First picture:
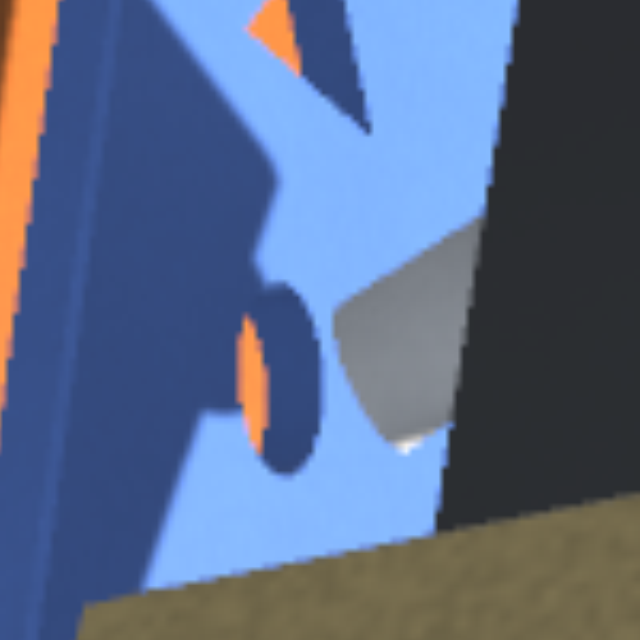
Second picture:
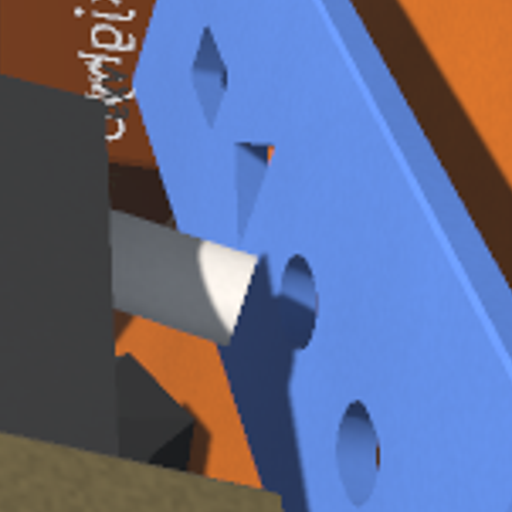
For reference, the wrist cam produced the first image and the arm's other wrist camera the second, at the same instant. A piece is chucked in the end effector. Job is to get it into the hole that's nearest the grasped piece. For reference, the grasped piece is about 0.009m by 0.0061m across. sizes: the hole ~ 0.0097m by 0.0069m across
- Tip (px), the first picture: (374, 375)
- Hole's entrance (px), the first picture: (282, 377)
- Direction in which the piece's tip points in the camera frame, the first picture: [-0.84, 0.52, 0.16]
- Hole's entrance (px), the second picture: (297, 302)
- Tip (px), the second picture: (242, 301)
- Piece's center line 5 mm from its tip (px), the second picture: (183, 281)
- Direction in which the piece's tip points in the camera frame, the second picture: [0.94, 0.32, -0.14]
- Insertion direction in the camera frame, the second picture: [0.98, 0.12, 0.18]
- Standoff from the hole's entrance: 5 mm
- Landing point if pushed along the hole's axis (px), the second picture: (300, 308)
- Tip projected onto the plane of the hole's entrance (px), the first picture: (280, 396)
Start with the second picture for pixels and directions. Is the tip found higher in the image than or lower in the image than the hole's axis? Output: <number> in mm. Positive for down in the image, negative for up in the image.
0
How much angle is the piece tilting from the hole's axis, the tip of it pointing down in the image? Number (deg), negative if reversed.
11
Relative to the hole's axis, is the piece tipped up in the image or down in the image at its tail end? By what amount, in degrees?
11° up
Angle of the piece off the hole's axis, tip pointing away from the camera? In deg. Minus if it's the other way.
-19
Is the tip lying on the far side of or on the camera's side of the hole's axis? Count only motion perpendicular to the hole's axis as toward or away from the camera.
Camera's side
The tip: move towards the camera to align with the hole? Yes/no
No
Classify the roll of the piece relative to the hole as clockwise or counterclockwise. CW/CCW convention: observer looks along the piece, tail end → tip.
Clockwise
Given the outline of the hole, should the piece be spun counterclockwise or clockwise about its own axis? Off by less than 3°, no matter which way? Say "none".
Counterclockwise
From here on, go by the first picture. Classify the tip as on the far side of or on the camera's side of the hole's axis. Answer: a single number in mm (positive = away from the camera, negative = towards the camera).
0
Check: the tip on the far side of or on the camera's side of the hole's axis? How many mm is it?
0 mm
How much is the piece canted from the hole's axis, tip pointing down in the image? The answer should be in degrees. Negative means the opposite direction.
19
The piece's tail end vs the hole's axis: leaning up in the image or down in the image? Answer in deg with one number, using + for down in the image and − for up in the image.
-19
